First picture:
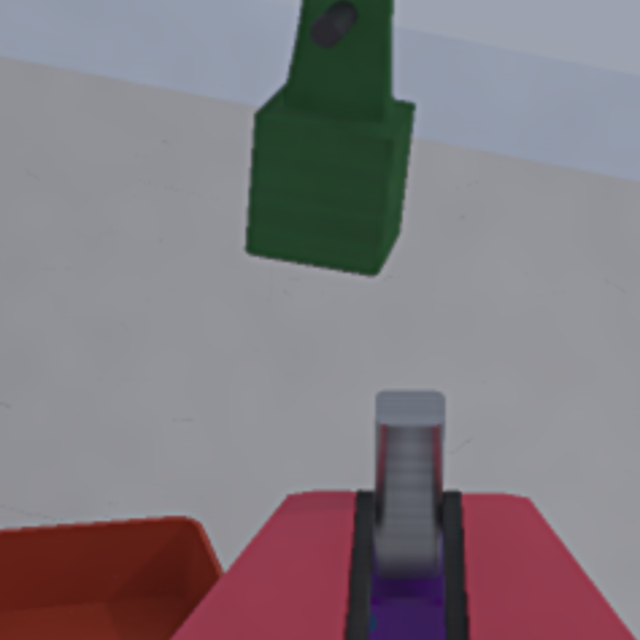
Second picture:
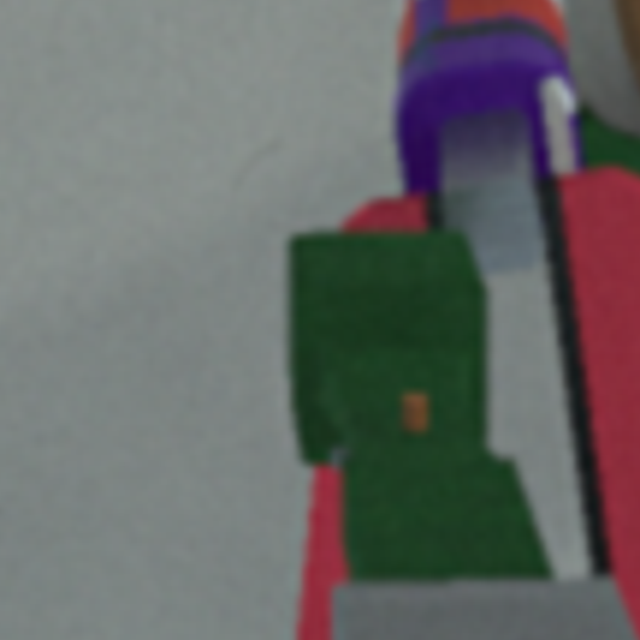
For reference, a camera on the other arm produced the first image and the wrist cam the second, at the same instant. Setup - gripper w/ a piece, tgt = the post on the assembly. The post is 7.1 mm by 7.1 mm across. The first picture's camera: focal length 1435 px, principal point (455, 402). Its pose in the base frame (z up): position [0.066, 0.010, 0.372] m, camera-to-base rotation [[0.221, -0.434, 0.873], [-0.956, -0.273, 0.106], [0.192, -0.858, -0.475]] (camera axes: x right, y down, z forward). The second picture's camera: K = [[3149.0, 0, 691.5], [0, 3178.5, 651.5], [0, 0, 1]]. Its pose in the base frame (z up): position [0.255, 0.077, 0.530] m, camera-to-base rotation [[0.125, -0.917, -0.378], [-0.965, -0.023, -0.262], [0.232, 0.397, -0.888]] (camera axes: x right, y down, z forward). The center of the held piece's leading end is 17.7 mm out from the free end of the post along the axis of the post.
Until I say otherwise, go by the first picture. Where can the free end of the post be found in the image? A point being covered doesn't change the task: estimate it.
(410, 407)
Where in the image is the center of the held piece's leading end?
(324, 243)
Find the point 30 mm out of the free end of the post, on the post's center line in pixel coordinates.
(414, 121)
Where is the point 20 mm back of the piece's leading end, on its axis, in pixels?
(345, 34)
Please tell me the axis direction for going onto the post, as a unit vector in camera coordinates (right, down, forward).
[-0.03, 0.87, 0.49]
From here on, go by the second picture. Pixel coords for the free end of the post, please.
(492, 228)
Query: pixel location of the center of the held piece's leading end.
(378, 318)
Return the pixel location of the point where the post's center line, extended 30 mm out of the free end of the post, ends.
(499, 368)
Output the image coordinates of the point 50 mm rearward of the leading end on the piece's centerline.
(447, 575)
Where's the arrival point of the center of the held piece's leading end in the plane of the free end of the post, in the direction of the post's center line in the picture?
(382, 239)
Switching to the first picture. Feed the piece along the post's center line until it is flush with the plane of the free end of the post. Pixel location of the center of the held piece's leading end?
(327, 404)
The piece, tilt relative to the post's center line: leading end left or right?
Left
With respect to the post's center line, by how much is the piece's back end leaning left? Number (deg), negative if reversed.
-6.0
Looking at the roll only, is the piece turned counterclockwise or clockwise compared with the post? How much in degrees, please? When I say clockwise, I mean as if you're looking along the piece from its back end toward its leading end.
Clockwise, 9.1°
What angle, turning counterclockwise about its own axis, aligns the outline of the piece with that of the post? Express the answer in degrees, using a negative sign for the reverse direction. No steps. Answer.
9.1
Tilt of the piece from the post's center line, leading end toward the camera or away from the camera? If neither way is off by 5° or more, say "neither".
neither
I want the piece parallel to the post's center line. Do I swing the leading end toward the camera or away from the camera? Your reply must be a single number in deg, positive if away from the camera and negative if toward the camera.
1.9
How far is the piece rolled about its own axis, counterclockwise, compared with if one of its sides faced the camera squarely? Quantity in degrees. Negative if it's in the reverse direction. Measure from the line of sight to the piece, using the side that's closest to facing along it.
-10.4
